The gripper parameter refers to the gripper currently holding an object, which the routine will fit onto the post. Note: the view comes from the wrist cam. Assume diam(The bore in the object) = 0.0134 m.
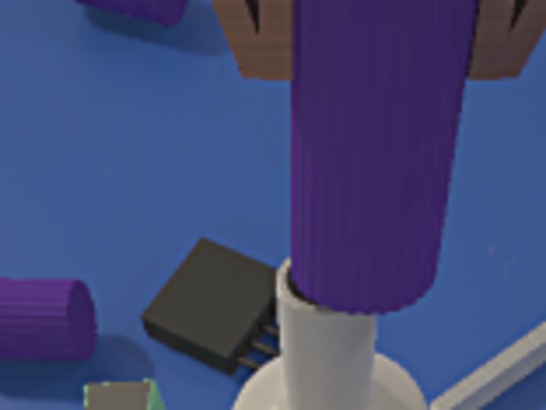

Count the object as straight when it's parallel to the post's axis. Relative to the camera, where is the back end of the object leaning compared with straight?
Away from the camera
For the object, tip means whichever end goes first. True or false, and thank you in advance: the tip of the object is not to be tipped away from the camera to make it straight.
False
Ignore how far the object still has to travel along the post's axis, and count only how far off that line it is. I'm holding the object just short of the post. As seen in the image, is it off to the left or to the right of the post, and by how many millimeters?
To the right, 4.3 mm
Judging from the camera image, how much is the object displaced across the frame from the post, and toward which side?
4.3 mm toward the right
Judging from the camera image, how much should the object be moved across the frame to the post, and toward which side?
4.3 mm toward the left
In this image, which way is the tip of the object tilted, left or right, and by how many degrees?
Left, 3 degrees
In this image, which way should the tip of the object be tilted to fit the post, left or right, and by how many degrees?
Right, 3 degrees
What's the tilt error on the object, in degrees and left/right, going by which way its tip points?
3° left
